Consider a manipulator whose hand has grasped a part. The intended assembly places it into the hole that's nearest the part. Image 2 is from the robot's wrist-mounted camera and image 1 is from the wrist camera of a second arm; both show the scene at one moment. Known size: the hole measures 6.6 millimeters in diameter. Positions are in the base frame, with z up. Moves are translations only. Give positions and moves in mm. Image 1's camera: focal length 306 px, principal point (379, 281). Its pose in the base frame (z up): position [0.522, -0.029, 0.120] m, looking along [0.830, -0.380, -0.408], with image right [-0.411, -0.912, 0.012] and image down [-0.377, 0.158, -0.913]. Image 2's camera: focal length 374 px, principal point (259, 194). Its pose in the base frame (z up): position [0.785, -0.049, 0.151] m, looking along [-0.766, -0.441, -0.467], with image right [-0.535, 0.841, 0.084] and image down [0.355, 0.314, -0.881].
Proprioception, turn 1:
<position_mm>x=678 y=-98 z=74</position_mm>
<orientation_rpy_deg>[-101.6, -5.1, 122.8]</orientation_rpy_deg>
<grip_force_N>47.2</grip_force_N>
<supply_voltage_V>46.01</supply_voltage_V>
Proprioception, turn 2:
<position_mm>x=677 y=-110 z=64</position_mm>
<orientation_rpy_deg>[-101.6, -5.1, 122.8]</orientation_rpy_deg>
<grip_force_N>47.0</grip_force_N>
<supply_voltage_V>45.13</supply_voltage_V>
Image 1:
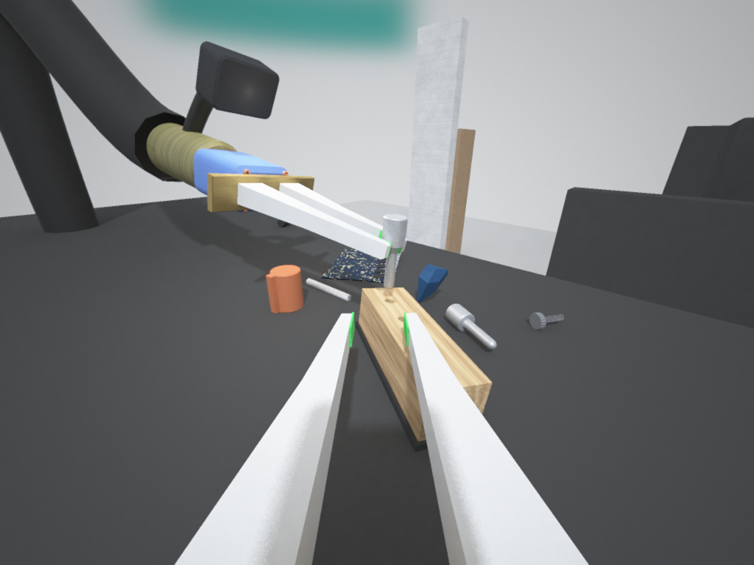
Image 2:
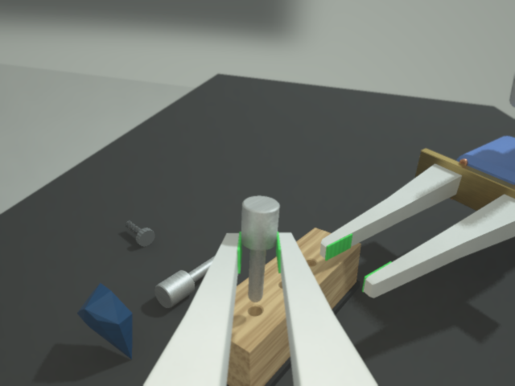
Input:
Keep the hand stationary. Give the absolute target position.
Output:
x=677 y=-110 z=64
